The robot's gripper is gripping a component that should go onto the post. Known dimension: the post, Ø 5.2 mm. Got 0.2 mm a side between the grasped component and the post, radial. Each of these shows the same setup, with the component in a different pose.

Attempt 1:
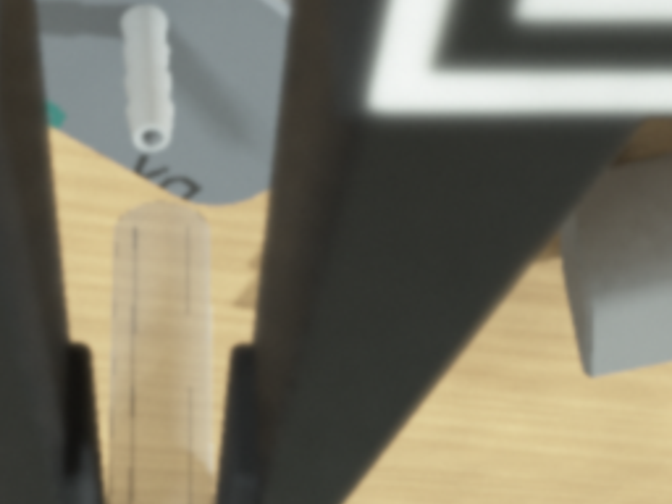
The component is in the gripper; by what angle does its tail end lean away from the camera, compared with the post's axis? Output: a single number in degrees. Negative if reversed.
0

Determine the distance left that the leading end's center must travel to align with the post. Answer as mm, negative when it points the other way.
0

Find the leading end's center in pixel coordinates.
[161, 231]

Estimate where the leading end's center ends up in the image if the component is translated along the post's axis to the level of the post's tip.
[153, 112]

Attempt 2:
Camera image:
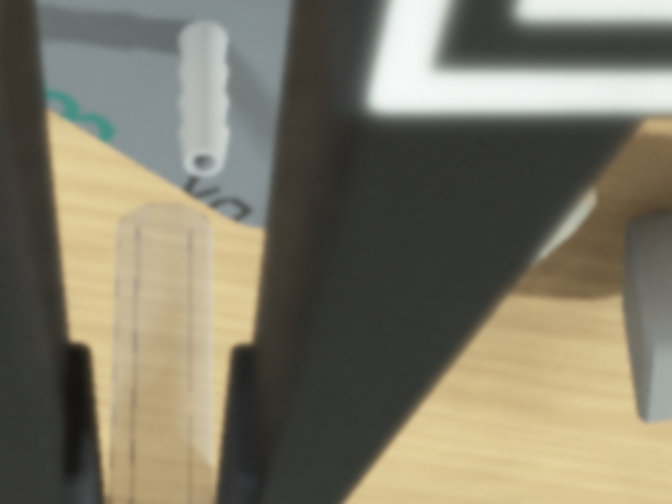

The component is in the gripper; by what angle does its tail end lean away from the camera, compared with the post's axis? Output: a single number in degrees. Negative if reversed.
0

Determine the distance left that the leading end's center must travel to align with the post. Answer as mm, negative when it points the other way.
-4

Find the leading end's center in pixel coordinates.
[164, 231]

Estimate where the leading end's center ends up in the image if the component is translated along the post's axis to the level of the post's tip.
[164, 165]

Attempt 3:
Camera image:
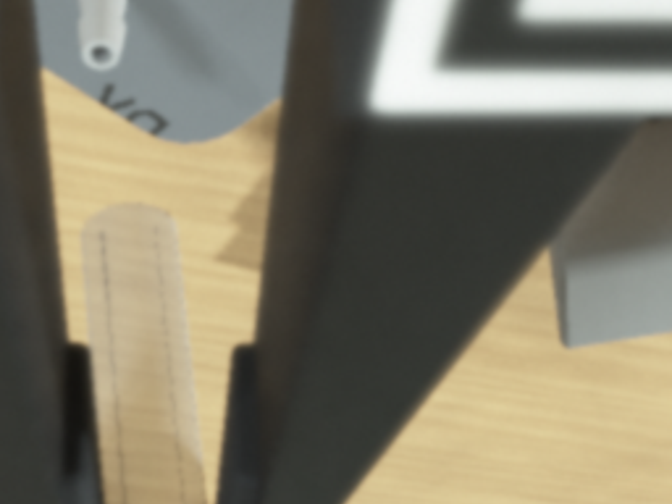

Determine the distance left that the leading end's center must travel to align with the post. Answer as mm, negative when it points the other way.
+3

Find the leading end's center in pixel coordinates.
[128, 232]

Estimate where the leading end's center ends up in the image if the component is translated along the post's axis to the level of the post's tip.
[131, 53]

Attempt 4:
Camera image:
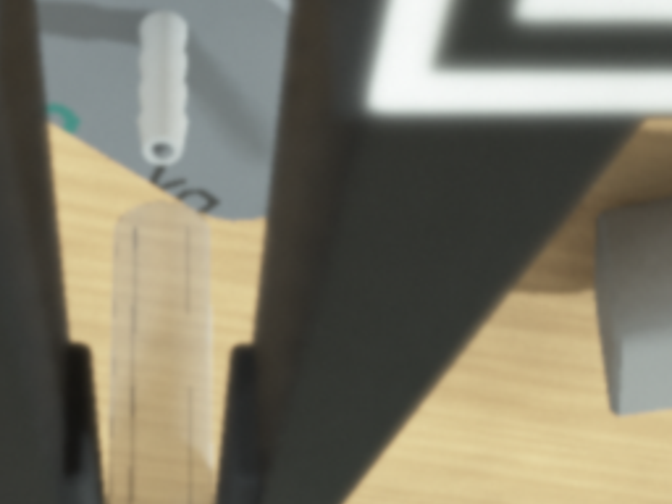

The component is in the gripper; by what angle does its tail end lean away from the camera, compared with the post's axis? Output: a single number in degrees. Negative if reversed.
0

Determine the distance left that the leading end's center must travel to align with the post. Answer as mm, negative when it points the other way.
0

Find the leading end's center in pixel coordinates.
[161, 231]

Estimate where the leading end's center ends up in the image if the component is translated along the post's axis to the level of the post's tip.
[162, 151]

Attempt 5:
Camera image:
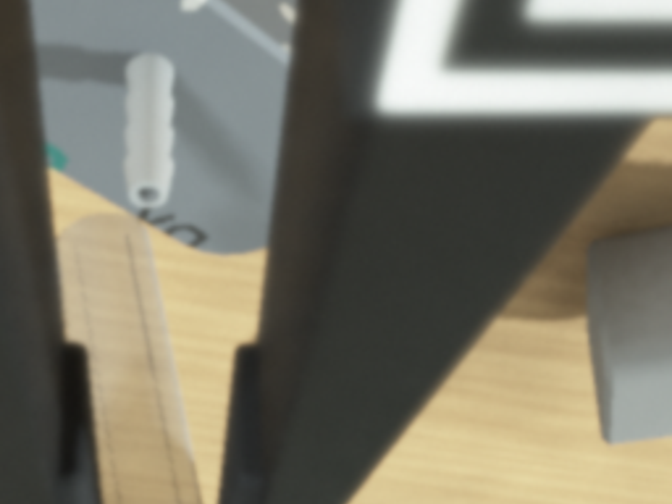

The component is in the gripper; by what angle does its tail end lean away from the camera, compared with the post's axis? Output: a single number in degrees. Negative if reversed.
-3

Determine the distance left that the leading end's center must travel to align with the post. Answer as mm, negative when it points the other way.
-5

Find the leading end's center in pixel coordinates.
[101, 243]

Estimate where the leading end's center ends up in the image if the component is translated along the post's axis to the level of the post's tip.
[103, 196]
